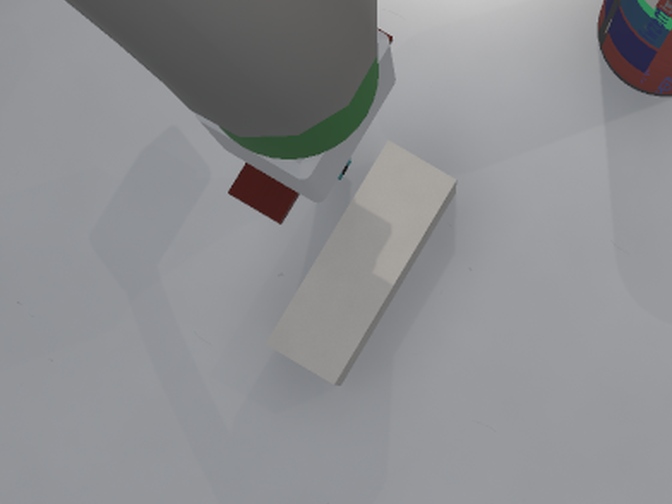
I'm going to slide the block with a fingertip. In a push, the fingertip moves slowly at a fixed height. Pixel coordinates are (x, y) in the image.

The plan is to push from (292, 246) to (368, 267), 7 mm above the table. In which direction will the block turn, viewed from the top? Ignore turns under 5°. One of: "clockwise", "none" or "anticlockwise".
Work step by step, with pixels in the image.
In the image, it goes mostly right.
The center of mass is at (364, 265).
The push's line passes through the center of mass.
Pushing right, through the center of mass, slides it with almost no turn.
Answer: none
